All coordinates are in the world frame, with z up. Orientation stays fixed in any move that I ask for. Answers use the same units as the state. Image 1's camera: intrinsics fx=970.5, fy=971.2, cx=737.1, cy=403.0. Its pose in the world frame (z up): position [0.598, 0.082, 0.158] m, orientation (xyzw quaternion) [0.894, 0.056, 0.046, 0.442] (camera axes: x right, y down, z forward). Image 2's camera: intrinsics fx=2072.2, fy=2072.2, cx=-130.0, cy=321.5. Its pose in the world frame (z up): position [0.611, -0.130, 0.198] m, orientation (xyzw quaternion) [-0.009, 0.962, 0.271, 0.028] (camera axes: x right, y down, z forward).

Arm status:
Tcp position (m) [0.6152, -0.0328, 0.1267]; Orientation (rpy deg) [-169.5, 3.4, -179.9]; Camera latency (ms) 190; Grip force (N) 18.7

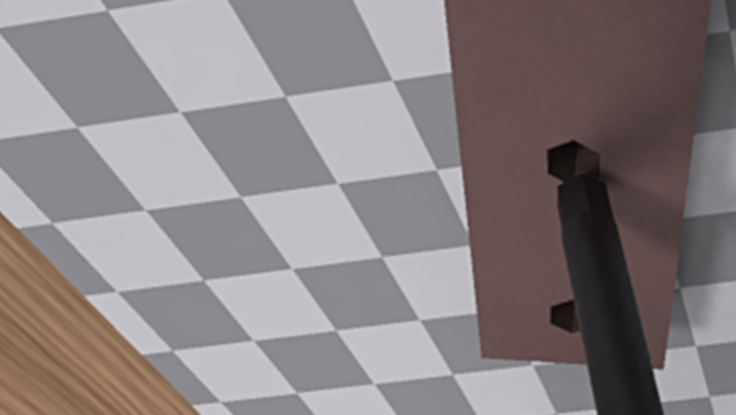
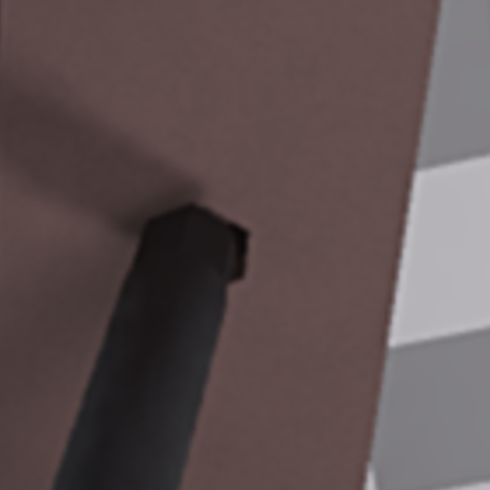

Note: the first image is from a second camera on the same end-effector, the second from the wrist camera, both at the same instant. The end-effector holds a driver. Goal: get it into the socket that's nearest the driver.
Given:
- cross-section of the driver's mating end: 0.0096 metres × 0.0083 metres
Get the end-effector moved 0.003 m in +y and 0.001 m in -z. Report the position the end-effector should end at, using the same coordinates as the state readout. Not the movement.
[0.6152, -0.0298, 0.1257]
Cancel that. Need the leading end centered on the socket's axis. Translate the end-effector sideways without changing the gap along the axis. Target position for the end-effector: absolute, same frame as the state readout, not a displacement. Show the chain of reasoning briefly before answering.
Now at [0.6152, -0.0328, 0.1267]
Move by [-0.0015, 0.0031, 0.0000]
x: 0.6152 - 0.0015 = 0.6137
y: -0.0328 + 0.0031 = -0.0297
z: 0.1267 + 0.0000 = 0.1267
Answer: [0.6137, -0.0297, 0.1267]
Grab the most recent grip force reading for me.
18.7 N
